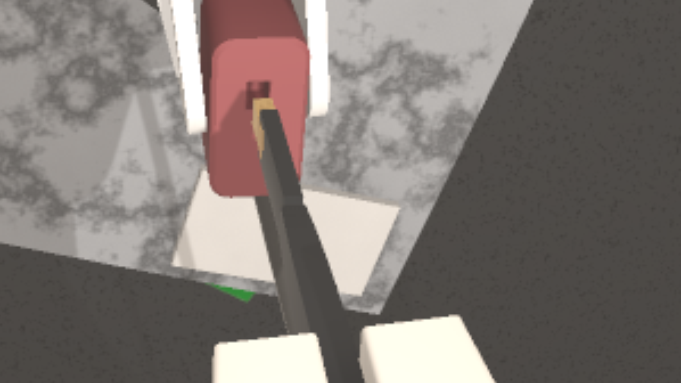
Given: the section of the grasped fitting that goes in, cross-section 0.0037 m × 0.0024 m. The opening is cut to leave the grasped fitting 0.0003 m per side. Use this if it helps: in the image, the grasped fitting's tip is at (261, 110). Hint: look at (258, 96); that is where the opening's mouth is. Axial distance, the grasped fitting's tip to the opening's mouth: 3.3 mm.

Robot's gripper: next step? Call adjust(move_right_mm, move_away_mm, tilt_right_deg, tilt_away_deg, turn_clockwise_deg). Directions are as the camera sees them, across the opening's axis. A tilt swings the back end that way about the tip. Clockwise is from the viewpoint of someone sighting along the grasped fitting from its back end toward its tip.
adjust(0.0, 0.0, 0, 0, 0)

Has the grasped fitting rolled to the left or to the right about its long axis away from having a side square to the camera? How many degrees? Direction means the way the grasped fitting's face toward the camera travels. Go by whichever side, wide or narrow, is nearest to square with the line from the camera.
15 deg right

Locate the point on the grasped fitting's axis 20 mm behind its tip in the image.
(288, 206)

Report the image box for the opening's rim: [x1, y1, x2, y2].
[246, 82, 270, 110]

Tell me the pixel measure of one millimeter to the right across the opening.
7.8

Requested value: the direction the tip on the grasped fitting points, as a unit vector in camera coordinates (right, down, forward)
[-0.16, -0.60, 0.79]

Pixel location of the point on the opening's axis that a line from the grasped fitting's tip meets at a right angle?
(261, 110)

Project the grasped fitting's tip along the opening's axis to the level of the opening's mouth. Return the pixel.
(258, 96)

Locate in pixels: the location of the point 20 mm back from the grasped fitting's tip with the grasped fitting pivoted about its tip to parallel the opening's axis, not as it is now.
(286, 206)
